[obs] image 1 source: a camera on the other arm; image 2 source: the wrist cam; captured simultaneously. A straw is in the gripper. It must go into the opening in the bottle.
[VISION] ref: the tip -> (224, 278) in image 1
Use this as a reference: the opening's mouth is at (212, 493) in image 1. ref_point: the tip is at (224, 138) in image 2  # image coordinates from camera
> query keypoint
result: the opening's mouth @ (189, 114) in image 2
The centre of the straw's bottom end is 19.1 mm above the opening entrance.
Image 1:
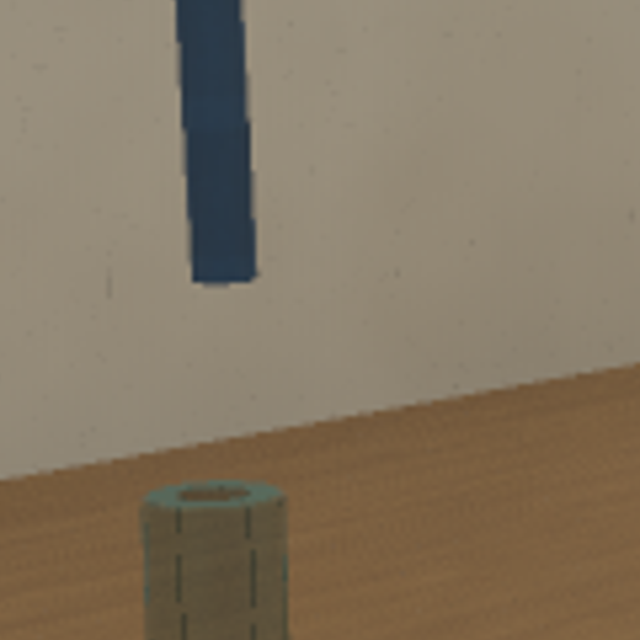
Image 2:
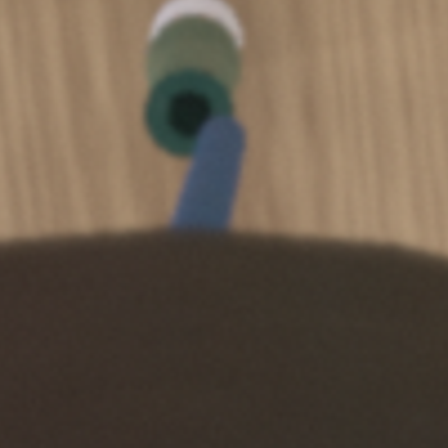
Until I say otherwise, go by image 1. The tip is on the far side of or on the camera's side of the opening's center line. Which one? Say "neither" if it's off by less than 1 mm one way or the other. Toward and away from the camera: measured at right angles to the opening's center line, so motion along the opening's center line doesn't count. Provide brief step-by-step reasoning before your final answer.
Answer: Tip at (224, 278), opening at (212, 493)
Gap along the axis ≈ 19.1 mm
Pushed straight in, it lands at (232, 483)
Its miss has a component of 9.4 px away from the camera
Scale that way ≈ 2.12 px/mm
Offset = 9.4 / 2.12 = 4.4 mm
Final answer: far side
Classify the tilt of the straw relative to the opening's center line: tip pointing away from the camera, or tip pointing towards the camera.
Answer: away
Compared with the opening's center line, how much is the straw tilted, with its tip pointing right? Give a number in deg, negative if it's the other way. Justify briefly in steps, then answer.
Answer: Tip at (224, 278)
20 mm back along its center line: (212, 58)
If it were straight, that would be at (216, 57)
The difference has a component of 4.2 px left
At about 11.23 px/mm, that's 4.2 / 11.23 = 0.4 mm
Its back end leans asin(0.4 / 20) = 1° that way, so its tip points right
Final answer: +1
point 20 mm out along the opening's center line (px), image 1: (204, 274)
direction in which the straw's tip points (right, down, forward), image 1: [0.03, 0.97, 0.22]
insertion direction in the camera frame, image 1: [0.02, 0.98, 0.17]
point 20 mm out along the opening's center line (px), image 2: (187, 138)
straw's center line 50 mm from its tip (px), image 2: (201, 220)
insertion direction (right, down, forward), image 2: [0.02, -0.17, 0.99]
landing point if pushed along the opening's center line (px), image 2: (223, 115)
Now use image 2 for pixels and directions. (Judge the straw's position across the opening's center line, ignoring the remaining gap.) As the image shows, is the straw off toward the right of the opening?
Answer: Yes
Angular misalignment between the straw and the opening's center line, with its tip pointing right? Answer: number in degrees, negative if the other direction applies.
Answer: +3
